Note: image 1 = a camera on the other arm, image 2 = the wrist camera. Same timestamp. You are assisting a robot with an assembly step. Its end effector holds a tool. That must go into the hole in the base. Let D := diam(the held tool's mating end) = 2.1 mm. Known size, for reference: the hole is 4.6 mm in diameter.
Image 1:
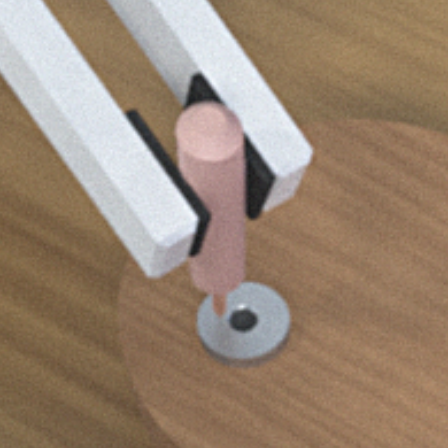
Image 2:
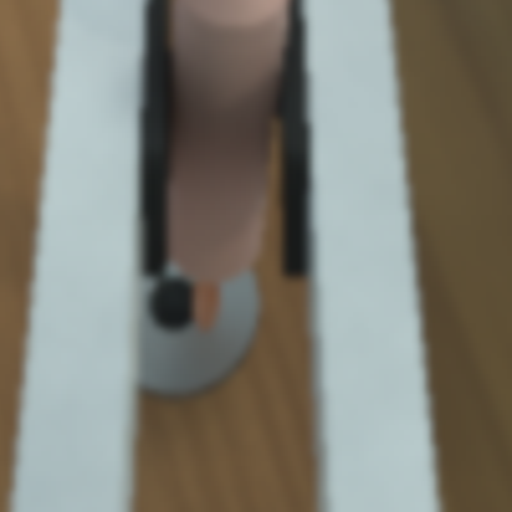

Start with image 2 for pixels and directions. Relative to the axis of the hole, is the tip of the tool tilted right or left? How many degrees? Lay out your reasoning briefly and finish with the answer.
Tip at [204, 331]
30 mm back along its center line: [220, 141]
If it were straight, that would be at [201, 214]
The difference has a component of 22.9 px right
At about 13.32 px/mm, that's 22.9 / 13.32 = 1.7 mm
Its top leans asin(1.7 / 30) = 3° that way, so its tip points left
=> left, 3 degrees

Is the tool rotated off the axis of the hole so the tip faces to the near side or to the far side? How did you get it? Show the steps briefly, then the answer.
Tip at [204, 331]
30 mm back along its center line: [220, 141]
If it were straight, that would be at [201, 214]
The difference has a component of 74.2 px to the far side
At about 13.29 px/mm, that's 74.2 / 13.29 = 5.6 mm
Its top leans asin(5.6 / 30) = 11° that way, so its tip points to the near side
=> near side

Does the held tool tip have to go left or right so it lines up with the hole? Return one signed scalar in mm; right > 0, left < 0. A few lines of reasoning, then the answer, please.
Tip at [204, 331], hole at [174, 302]
Gap along the axis ≈ 0.2 mm
Pushed straight in, it lands at [204, 332]
Its miss has a component of 28.8 px right
Scale that way ≈ 11.61 px/mm
Offset = 28.8 / 11.61 = 2.5 mm
=> -2.5

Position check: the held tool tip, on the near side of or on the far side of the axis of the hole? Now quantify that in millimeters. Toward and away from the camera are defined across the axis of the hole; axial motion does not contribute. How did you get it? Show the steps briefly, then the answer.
Image 2: tip at [204, 331], hole at [174, 302]
Image 1: tip at [220, 317], hole at [243, 319]
Let g be the gap along the axis, d the offset away from image 2's camera, and s the offset to the right in image 2
s ≈ 2.5 mm
In image 2 it looks -2.5 mm out along the axis: 0.28 g + 0.96 d - 0.02 s = -2.5
In image 1 it looks 0.8 mm out along the axis: 0.58 g - 0.68 d - 0.45 s = 0.8
Solving: g = 0.2 mm, d = -2.6 mm
=> near side, 2.6 mm
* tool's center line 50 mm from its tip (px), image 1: [210, 135]
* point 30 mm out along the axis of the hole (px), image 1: [224, 189]
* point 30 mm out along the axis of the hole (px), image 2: [166, 182]
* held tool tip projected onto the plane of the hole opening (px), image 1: [220, 317]

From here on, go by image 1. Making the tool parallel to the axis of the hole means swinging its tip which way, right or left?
right

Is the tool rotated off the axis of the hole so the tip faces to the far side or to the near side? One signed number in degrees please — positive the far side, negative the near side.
11

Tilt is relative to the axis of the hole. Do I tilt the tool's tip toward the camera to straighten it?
Yes.

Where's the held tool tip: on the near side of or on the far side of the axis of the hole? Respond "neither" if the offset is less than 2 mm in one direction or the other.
neither

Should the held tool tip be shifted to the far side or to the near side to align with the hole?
near side
